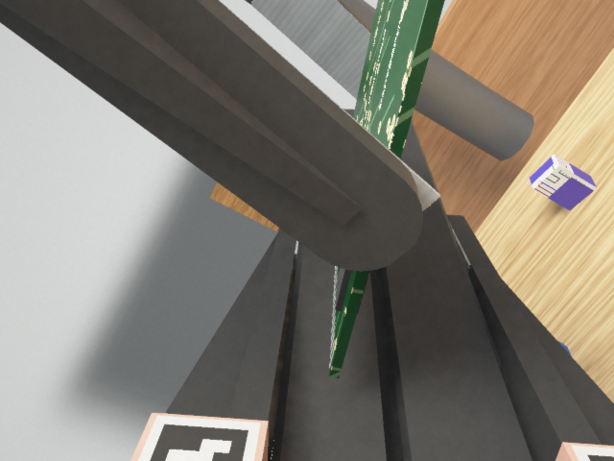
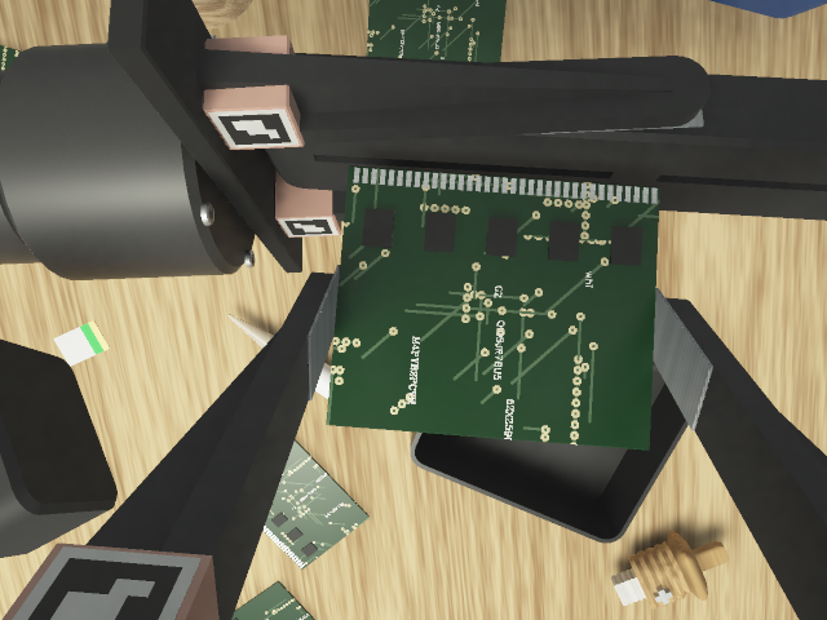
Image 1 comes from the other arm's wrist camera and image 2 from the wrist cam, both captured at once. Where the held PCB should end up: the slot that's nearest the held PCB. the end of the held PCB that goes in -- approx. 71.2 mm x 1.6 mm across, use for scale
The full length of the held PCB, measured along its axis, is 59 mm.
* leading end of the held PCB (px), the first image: (339, 251)
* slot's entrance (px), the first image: (382, 305)
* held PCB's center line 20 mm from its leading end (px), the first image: (358, 170)
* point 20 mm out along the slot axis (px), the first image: (394, 224)
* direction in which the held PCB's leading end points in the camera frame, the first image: [-0.15, 0.83, 0.54]
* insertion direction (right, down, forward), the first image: [-0.03, 0.85, 0.53]
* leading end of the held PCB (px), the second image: (503, 177)
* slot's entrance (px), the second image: (461, 166)
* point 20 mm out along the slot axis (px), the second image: (456, 243)
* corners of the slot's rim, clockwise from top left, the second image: (312, 154), (613, 172), (609, 178), (315, 161)
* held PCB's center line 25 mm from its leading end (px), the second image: (496, 284)
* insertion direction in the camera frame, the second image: [0.08, -0.97, 0.21]
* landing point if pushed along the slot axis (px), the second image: (504, 151)
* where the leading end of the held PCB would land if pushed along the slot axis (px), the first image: (337, 275)
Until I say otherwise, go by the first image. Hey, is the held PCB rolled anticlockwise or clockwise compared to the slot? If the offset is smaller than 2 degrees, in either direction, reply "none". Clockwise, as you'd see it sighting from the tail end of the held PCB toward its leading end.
none
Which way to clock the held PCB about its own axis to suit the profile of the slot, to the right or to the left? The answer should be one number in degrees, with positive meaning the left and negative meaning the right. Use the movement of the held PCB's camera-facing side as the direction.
-1
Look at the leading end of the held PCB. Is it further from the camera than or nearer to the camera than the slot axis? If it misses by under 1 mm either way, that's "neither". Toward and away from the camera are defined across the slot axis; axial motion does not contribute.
further
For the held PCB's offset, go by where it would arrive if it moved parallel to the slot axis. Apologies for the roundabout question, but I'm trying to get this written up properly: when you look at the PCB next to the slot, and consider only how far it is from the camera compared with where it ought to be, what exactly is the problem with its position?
It's too far from the camera
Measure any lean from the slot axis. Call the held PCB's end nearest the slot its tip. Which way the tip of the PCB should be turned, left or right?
It should be turned to the right.
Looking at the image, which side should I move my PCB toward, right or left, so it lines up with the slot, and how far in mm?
Right, 10.5 mm
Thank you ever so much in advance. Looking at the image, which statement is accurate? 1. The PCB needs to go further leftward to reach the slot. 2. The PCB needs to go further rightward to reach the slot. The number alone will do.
2
